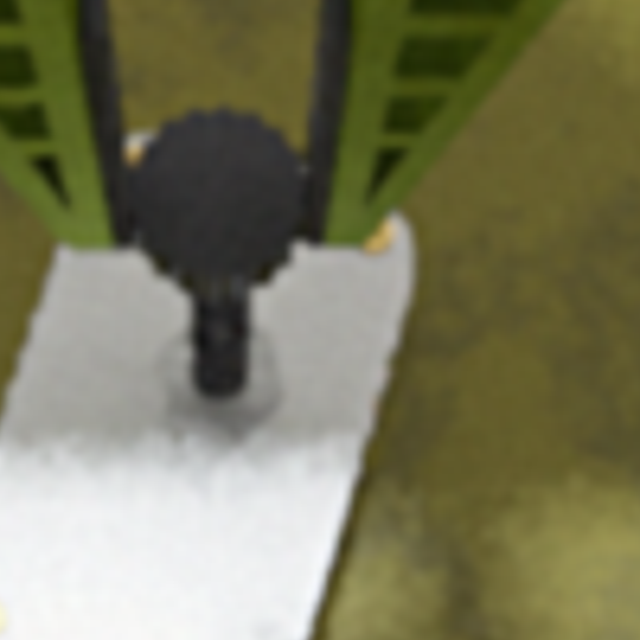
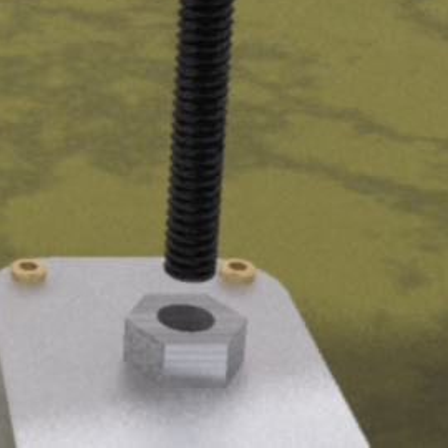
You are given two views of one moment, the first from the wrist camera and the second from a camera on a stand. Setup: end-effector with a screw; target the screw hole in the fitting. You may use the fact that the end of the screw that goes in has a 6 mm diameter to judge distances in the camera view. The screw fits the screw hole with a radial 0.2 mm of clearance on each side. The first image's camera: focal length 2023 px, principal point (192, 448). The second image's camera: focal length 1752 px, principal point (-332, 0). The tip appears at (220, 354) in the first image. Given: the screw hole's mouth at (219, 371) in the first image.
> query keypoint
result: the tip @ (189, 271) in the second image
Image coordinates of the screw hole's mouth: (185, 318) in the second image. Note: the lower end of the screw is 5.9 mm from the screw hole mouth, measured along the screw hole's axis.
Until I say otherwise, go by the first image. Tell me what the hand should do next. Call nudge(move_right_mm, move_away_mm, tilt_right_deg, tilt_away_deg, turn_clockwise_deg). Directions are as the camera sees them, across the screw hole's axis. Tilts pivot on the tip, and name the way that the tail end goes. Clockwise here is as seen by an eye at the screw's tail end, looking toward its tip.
nudge(-0.2, -0.1, 0, 0, 0)
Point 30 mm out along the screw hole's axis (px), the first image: (217, 278)
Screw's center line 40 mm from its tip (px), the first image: (218, 215)
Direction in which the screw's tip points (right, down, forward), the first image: [0.02, 0.23, 0.97]
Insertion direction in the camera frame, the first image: [0.02, 0.23, 0.97]
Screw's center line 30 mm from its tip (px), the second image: (205, 24)
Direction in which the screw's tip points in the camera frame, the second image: [0.04, 0.94, 0.32]
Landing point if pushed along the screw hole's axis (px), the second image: (186, 317)
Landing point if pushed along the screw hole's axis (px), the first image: (221, 370)
